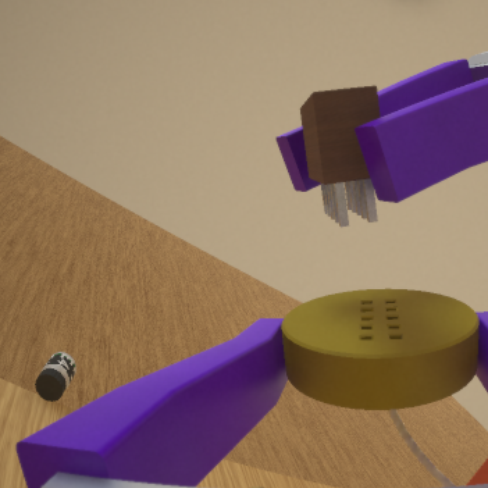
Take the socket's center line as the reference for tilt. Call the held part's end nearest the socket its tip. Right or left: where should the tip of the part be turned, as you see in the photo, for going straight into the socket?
left
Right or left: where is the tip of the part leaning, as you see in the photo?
right
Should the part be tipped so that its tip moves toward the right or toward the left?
Its tip should move toward the left.
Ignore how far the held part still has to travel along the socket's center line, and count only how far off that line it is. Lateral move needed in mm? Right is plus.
8.5 mm
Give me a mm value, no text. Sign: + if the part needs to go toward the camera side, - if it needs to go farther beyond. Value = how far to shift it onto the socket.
6.7
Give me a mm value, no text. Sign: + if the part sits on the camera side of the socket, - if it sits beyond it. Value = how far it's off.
-6.7
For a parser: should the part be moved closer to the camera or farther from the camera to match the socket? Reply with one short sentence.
It should be moved closer to the camera.
